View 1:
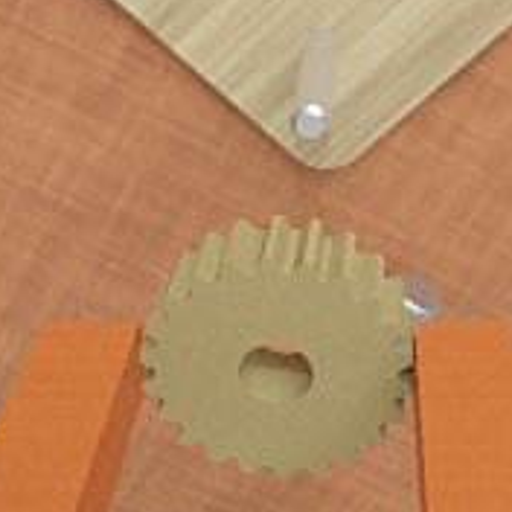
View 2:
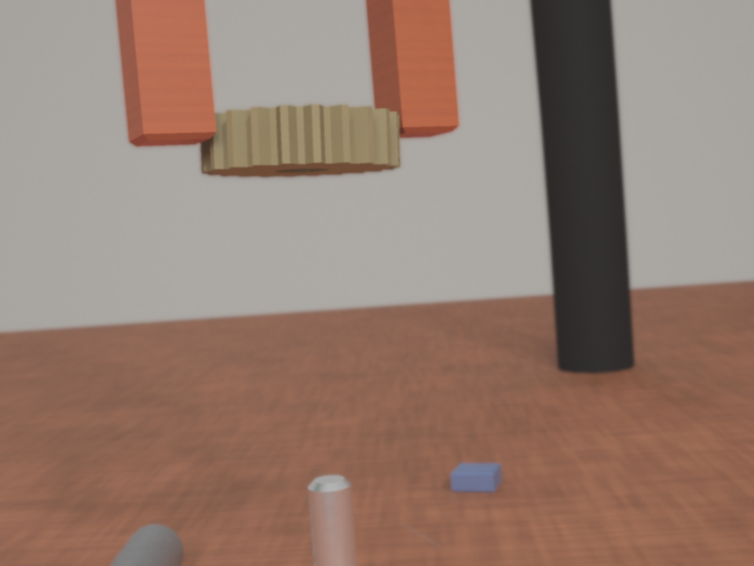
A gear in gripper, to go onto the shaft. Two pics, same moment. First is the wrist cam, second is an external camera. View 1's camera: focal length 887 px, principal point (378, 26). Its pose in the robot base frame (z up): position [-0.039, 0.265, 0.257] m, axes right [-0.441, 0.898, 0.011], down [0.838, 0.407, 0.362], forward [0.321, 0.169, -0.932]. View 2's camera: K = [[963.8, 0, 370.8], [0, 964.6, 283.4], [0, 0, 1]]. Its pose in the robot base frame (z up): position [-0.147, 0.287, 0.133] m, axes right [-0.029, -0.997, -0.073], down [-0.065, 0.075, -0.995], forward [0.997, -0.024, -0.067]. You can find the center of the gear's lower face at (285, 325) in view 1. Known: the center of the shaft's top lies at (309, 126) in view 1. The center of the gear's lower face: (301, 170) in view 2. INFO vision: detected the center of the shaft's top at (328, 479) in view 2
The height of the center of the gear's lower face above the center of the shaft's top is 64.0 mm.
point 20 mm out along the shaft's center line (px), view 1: (304, 172)
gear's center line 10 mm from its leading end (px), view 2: (299, 121)
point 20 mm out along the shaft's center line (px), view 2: (321, 384)
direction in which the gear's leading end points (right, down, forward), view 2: [0.04, 1.00, 0.05]
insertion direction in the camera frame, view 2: [0.07, 1.00, 0.07]
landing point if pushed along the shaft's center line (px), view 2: (325, 477)
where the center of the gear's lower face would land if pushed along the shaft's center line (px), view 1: (310, 132)

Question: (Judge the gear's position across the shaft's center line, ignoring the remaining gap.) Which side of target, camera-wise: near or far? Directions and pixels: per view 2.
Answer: Far.

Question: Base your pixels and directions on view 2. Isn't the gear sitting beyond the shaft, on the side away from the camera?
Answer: Yes

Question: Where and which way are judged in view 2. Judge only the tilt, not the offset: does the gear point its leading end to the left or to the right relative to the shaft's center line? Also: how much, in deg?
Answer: 2° left

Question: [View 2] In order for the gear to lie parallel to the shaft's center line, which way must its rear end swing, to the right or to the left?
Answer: left

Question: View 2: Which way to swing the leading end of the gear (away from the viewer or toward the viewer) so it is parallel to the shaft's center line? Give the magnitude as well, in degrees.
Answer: 1° away

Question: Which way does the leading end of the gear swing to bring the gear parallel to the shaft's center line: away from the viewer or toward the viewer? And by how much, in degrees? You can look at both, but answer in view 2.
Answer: 1° away
